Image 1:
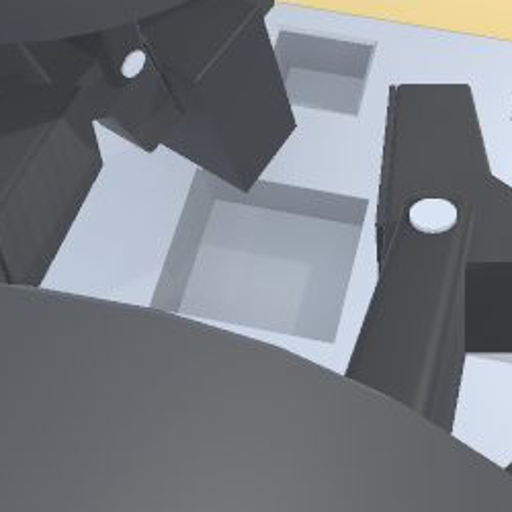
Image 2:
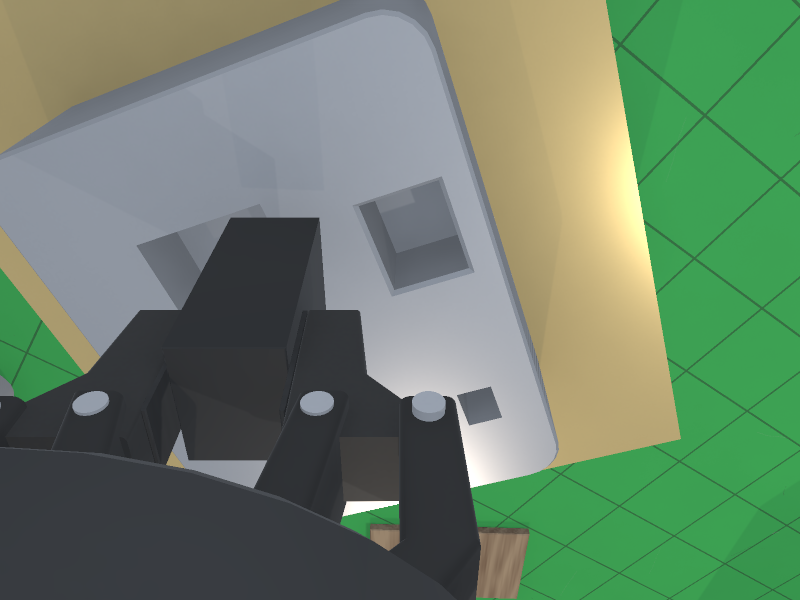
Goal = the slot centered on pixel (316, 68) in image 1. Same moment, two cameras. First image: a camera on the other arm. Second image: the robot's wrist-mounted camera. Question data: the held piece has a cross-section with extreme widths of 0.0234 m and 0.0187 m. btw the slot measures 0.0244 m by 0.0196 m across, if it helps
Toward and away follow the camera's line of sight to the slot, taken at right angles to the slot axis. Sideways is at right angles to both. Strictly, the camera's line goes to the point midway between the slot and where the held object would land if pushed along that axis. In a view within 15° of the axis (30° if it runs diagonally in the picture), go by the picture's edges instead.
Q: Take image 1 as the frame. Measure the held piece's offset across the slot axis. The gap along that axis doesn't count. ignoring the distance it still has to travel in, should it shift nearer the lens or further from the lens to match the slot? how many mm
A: further from the lens, 18 mm

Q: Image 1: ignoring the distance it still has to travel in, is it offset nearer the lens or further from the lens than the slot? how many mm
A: nearer the lens, 18 mm

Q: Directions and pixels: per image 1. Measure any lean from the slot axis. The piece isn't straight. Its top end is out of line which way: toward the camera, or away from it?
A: away

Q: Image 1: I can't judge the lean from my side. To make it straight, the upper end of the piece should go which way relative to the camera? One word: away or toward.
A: toward

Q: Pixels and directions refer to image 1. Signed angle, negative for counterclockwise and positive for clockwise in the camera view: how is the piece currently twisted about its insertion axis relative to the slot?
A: 20°

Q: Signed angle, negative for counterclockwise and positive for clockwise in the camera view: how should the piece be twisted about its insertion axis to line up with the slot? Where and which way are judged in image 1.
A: -20°
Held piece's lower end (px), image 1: (229, 135)
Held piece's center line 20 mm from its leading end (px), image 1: (209, 90)
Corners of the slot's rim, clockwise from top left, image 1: (279, 27), (372, 43), (354, 112), (257, 95)
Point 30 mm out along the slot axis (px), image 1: (300, 2)
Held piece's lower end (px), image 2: (280, 266)
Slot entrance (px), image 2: (415, 239)
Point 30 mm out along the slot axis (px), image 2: (414, 309)
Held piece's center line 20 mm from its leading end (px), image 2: (264, 315)
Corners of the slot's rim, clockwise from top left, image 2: (358, 208), (438, 181), (469, 270), (394, 292)
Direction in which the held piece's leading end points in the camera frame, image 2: [0.00, -0.53, 0.85]
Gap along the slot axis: 15 mm
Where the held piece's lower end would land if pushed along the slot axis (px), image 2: (291, 235)
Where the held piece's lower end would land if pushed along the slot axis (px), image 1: (241, 161)
